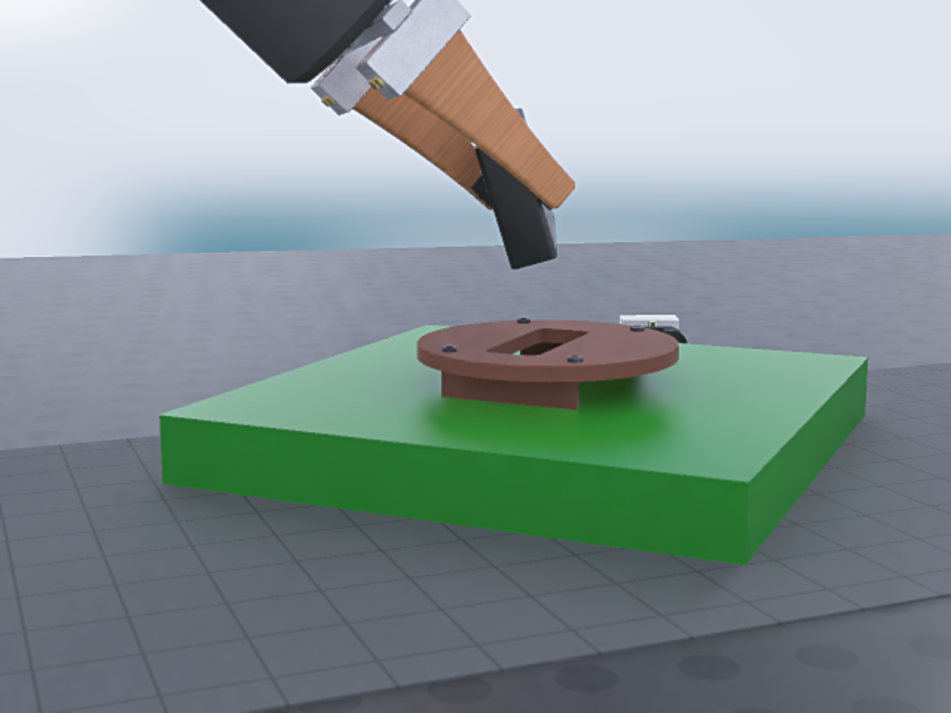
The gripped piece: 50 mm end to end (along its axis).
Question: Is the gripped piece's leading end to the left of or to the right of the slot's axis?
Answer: Left

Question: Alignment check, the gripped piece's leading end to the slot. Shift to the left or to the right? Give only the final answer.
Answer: Right

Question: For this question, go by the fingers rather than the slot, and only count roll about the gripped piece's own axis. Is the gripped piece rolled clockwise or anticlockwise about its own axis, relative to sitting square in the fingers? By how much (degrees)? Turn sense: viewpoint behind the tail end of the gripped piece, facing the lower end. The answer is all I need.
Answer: Clockwise, 25.0°

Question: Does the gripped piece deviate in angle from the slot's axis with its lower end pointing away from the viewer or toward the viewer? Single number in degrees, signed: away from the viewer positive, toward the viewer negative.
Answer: +10.3

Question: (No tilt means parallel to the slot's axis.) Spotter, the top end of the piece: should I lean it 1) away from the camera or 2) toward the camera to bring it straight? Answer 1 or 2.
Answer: 1

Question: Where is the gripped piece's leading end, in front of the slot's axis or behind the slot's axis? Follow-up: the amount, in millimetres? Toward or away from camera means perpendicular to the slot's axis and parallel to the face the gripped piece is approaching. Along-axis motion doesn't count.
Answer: Unclear from this view: somewhere between 6.0 mm in front and 9.0 mm behind. A closer look or another angle would help.

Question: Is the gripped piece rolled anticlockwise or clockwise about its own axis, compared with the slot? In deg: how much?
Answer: Anticlockwise, 21.2°

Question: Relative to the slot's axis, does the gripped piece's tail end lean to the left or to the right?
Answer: Left
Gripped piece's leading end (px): (534, 244)
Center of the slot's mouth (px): (539, 341)
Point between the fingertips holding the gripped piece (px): (532, 199)
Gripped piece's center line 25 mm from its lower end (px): (517, 186)
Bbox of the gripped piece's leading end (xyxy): [513, 220, 556, 270]
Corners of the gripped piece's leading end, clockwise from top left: (514, 231), (553, 220), (556, 258), (513, 270)
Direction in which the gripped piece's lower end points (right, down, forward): [0.29, 0.90, 0.33]
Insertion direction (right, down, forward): [0.00, 0.98, 0.19]
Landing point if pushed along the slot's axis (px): (533, 340)
